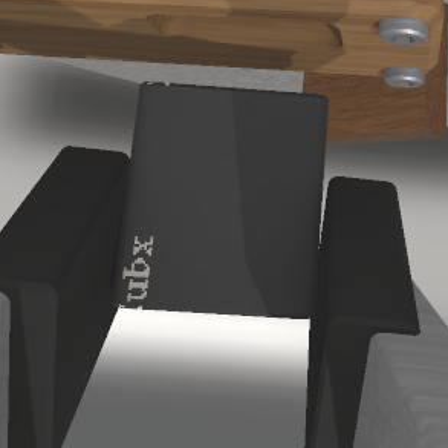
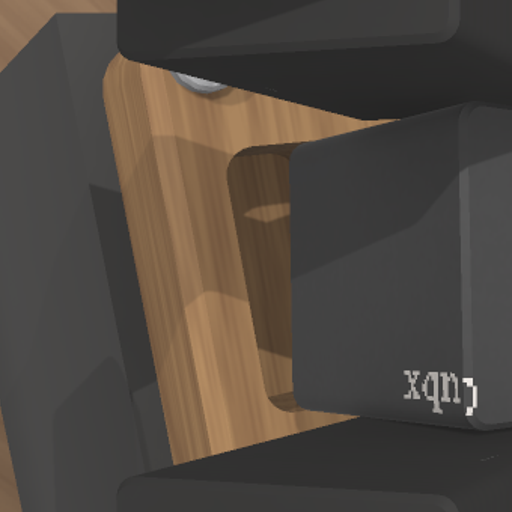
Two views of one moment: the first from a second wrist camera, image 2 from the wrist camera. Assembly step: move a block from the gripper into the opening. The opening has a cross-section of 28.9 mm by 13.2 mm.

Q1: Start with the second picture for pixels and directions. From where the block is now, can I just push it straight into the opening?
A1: No. Swing the block's rear end 6.6° toward the viewer, pivoting on its leading end. Roll it 9.7° anticlockwise, as seen from its rear end. Then slide it straight in.
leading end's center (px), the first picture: (236, 91)
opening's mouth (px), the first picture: (246, 32)
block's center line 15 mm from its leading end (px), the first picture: (226, 198)
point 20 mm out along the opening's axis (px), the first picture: (228, 167)
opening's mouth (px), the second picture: (307, 275)
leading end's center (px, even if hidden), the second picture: (339, 276)
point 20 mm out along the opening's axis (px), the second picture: (387, 273)
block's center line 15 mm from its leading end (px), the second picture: (422, 271)
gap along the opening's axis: 9.1 mm
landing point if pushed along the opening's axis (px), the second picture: (306, 277)
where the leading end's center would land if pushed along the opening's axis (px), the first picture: (244, 31)
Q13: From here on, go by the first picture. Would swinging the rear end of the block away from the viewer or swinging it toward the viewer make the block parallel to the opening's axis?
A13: toward
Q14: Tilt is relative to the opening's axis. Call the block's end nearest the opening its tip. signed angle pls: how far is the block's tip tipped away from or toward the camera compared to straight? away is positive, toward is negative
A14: -6.5°
